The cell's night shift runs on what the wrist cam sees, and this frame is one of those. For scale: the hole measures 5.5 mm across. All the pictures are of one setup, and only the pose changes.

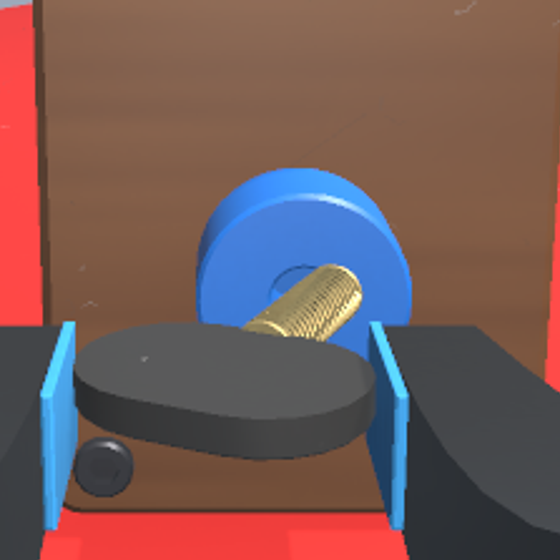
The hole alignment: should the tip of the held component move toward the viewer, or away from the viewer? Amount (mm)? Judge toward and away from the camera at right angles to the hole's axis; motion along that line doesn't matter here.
0.5 mm away
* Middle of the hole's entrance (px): (304, 300)

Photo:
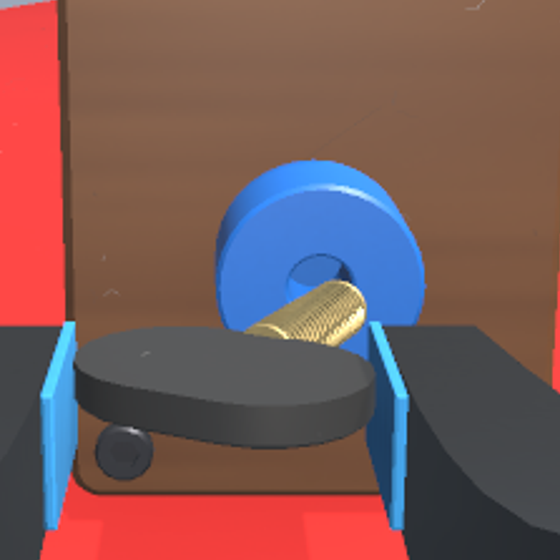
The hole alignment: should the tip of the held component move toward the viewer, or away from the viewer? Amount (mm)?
0.5 mm toward
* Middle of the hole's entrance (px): (320, 288)
